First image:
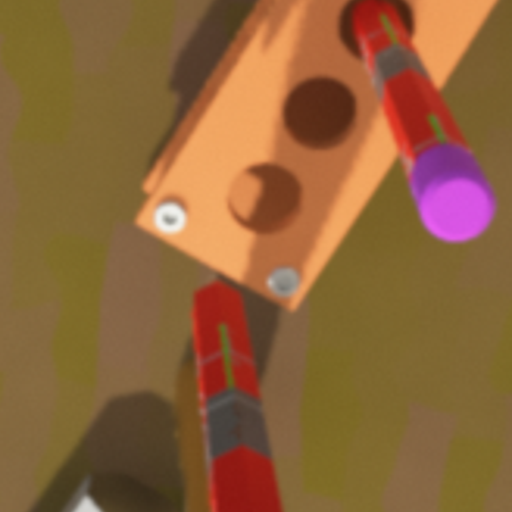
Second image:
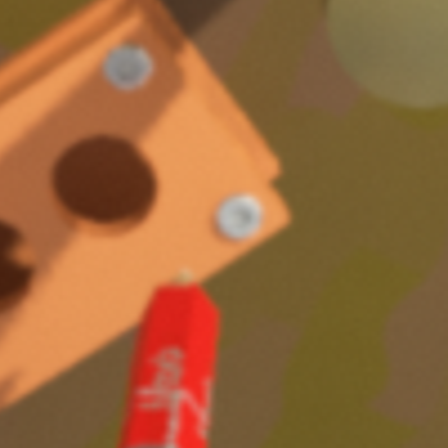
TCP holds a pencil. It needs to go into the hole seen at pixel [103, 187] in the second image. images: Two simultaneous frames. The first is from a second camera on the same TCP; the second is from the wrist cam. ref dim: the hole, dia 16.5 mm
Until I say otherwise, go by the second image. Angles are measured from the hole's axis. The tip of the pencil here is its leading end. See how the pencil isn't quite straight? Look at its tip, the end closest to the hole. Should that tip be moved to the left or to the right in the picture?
Left
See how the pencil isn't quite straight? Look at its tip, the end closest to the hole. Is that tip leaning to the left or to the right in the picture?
Right
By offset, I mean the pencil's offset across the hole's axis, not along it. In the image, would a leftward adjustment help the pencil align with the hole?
Yes
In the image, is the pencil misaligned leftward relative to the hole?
No
